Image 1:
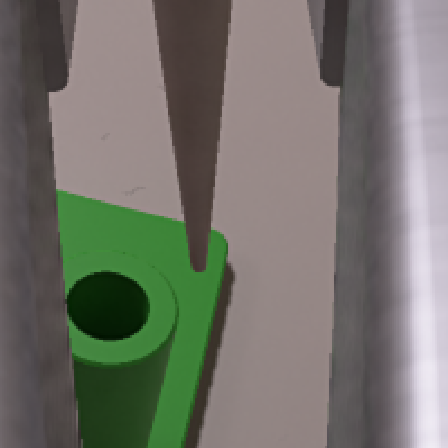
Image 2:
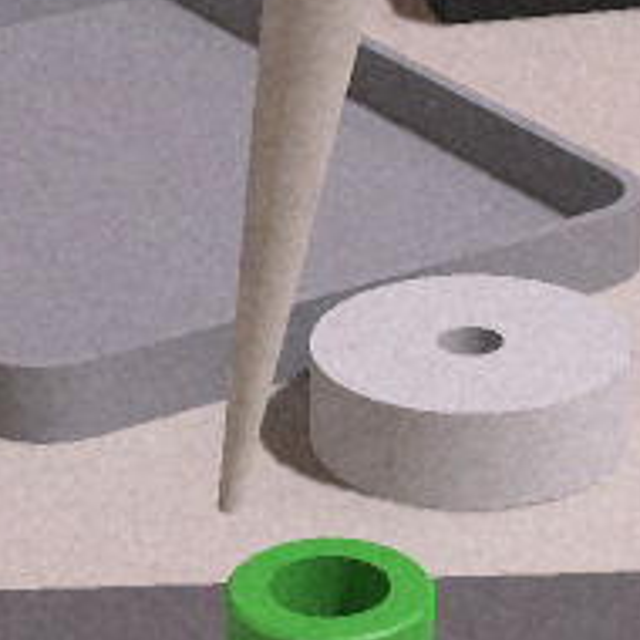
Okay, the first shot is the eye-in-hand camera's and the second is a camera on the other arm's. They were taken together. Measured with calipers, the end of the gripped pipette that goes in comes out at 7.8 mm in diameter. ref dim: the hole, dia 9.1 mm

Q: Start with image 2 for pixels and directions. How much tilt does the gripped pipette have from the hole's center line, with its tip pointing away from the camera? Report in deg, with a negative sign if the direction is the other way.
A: 0.4

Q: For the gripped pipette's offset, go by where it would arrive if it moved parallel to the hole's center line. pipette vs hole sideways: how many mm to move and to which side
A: 7.2 mm, right

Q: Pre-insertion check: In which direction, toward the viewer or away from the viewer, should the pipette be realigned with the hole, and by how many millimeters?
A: Away from the viewer, 4.8 mm

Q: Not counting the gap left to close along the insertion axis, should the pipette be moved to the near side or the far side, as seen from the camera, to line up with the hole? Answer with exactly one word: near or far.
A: far

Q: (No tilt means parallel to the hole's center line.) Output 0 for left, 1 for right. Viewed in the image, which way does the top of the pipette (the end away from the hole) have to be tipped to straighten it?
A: 0

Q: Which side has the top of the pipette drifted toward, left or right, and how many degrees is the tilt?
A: Right, 9.7°
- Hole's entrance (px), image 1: [108, 305]
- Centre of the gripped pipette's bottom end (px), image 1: [199, 266]
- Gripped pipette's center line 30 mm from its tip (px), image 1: [193, 54]
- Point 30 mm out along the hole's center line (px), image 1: [130, 142]
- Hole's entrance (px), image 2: [328, 586]
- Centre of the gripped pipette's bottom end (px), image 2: [228, 508]
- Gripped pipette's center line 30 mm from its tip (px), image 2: [296, 112]
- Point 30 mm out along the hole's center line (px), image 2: [328, 207]
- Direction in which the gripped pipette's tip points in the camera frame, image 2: [-0.10, 0.83, 0.55]
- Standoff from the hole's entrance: 9.3 mm
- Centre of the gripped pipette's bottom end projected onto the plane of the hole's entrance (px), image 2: [230, 621]
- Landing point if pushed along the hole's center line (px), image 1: [188, 309]

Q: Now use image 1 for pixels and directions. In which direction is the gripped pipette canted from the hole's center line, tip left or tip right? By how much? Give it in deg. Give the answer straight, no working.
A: Right, 8.7 degrees

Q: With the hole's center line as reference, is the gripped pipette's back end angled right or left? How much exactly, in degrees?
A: Left, 8.7 degrees
